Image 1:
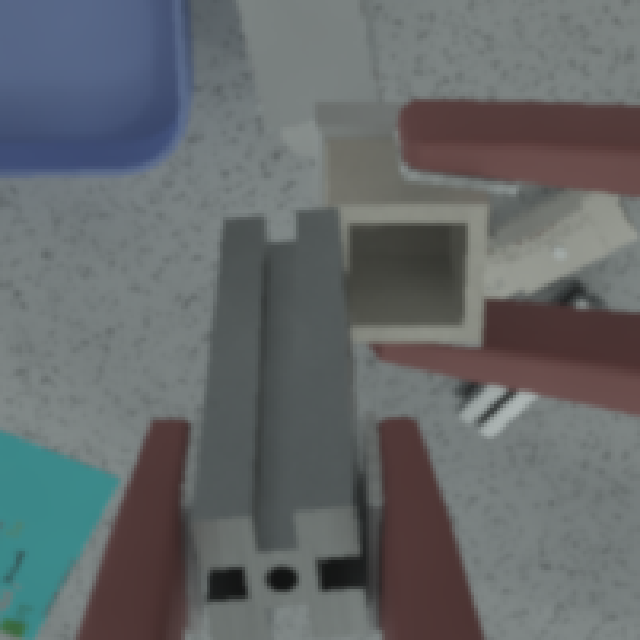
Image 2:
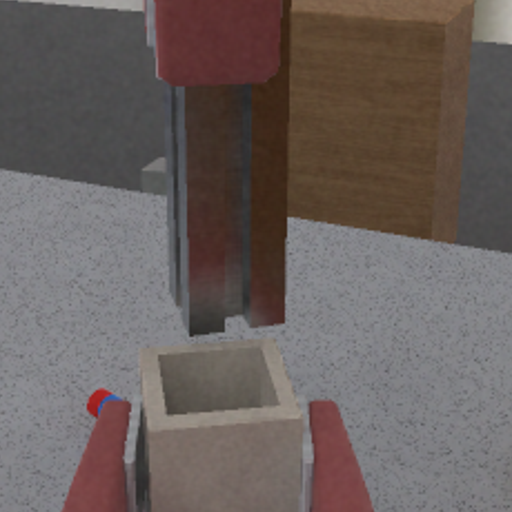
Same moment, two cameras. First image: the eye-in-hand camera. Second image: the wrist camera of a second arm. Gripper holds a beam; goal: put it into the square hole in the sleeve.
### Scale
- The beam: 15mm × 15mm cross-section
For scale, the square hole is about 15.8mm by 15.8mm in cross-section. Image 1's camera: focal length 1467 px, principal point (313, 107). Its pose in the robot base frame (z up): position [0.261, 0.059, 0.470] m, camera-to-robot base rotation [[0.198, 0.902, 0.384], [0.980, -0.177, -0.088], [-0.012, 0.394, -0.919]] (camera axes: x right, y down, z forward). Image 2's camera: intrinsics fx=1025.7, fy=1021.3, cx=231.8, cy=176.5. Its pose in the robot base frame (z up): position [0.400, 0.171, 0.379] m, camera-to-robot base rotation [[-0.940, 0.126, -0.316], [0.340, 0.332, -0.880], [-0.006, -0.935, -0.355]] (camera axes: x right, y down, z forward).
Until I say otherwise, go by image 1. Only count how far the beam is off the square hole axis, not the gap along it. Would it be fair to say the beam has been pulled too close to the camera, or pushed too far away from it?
pulled
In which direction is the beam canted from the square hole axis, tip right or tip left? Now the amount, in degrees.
0°
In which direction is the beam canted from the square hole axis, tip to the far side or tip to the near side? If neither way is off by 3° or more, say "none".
none
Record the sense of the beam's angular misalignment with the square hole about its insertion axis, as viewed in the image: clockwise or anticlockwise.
anticlockwise
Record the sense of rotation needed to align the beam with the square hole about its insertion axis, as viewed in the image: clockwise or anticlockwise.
clockwise
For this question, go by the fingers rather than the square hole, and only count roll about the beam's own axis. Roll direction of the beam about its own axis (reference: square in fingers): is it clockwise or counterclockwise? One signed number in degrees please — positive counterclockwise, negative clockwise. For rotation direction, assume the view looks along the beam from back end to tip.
7
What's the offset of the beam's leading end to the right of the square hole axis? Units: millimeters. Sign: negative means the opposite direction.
-16
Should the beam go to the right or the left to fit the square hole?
It should go to the right.
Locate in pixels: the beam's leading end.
(287, 263)
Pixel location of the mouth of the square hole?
(407, 275)
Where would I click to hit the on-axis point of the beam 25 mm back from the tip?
(285, 369)
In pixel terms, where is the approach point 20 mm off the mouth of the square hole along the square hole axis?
(417, 358)
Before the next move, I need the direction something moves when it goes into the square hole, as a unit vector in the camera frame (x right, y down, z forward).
[-0.01, -0.39, 0.92]
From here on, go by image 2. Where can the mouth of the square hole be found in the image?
(216, 379)
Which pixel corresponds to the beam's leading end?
(225, 306)
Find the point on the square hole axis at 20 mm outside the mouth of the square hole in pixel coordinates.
(215, 255)
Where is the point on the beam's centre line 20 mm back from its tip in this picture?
(224, 190)
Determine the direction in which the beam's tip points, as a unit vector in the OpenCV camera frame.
[0.00, 0.93, 0.37]
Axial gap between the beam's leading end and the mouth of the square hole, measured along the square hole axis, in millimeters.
3 mm
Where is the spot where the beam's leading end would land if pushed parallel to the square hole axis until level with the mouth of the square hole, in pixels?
(225, 322)
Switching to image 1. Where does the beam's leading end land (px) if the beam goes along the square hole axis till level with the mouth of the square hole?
(288, 252)
